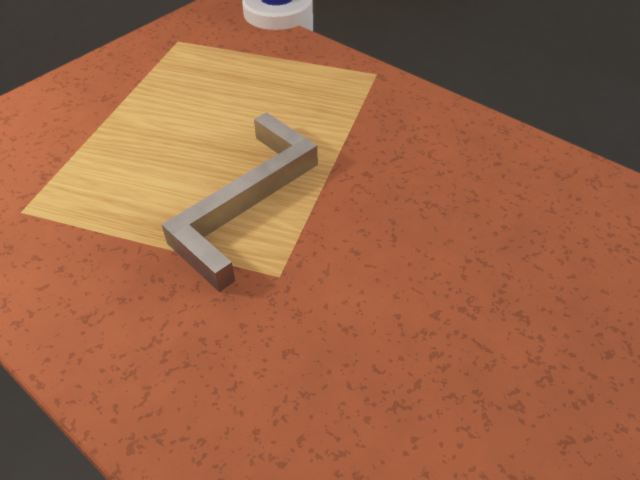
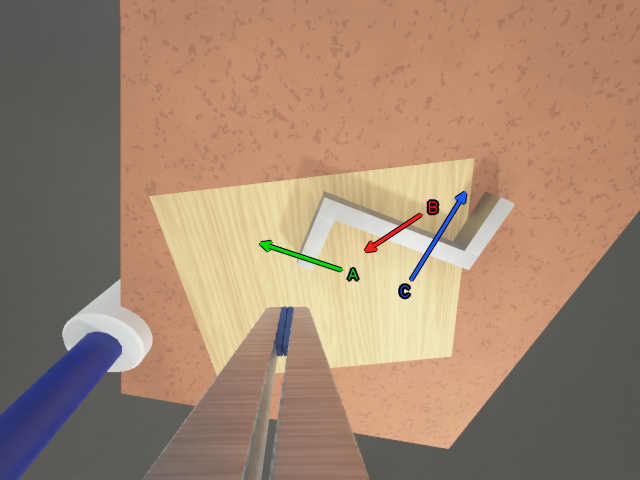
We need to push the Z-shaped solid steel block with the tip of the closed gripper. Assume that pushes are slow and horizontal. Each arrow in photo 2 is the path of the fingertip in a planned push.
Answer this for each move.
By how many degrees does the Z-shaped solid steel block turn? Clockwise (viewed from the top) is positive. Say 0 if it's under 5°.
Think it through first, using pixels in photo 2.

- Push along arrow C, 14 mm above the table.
Center of mass: [397, 231]
Path: [411, 279] to [464, 193]
Looking along the push, its line passes 39 mm right of the center of mass.
Pushing on the right turns it counterclockwise.
Answer: -32
